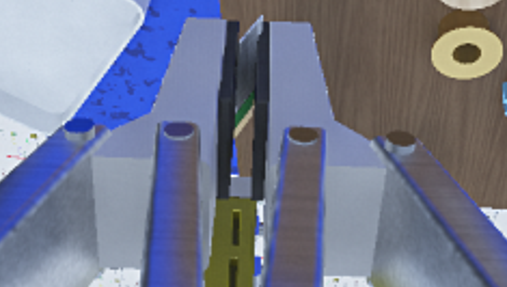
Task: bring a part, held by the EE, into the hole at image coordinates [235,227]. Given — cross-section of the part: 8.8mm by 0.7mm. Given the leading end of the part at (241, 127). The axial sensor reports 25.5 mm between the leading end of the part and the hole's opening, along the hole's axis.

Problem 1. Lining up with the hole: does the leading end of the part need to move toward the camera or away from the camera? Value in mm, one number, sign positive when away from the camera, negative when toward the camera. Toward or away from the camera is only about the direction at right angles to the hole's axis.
-11

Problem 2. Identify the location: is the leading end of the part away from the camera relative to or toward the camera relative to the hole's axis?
Away

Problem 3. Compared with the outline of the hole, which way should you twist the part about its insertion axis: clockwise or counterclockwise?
Twist it counterclockwise.

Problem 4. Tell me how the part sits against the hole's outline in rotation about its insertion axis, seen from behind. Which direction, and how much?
Clockwise, 28.2 degrees

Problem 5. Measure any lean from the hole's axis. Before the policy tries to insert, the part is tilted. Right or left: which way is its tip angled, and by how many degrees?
Left, 2.0 degrees

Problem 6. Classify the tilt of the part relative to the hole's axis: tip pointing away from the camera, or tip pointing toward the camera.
Away

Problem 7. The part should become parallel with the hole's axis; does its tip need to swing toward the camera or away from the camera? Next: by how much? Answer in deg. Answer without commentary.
Toward, 3.3°

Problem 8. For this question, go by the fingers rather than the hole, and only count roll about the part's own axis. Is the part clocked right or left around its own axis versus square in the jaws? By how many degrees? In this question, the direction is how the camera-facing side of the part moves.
Left, 28.3°

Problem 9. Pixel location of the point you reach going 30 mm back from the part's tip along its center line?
(250, 39)

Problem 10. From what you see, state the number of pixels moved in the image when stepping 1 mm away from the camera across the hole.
3.5

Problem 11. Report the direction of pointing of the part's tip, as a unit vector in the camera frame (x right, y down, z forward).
[-0.10, 0.65, 0.76]

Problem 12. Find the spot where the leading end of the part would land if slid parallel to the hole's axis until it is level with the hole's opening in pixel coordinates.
(238, 191)
